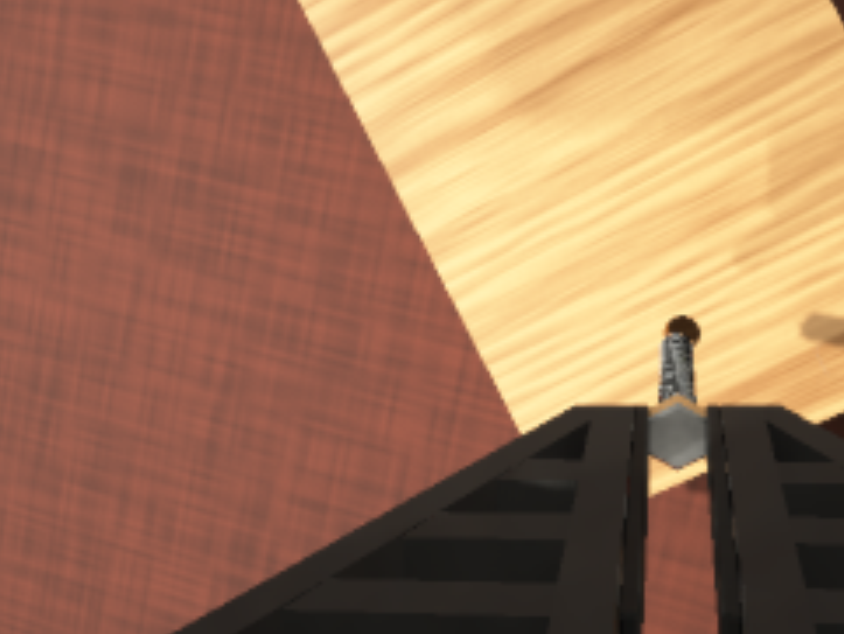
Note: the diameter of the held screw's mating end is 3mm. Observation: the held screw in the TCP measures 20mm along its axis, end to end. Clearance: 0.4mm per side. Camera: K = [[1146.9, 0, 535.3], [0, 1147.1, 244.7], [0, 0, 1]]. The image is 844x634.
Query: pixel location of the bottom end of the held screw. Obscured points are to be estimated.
(676, 347)

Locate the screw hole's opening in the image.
(682, 333)

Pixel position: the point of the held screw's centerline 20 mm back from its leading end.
(677, 438)

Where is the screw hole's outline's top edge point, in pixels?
(682, 315)

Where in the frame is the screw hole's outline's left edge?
(664, 332)

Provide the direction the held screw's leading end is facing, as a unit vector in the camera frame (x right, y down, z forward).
[0.11, -0.24, 0.96]

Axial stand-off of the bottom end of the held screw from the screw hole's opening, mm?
Can't tell exactly from nearly end-on: probably 5 to 18 mm. A side view would help.

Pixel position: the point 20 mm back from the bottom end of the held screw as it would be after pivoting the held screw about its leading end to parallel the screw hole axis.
(650, 403)

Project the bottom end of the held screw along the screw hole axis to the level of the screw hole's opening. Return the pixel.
(689, 320)

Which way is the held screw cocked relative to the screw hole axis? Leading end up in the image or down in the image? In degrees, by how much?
up, 7.3°

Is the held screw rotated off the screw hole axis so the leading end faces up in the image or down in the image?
up

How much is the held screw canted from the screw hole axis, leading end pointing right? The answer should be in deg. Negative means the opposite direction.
-5.8

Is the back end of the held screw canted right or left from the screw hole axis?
right

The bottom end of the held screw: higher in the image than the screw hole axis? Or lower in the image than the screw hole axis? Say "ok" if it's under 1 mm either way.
higher

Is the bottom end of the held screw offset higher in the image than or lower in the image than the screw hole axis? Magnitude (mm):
higher, 1 mm

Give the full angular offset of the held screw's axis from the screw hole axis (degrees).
9.4°
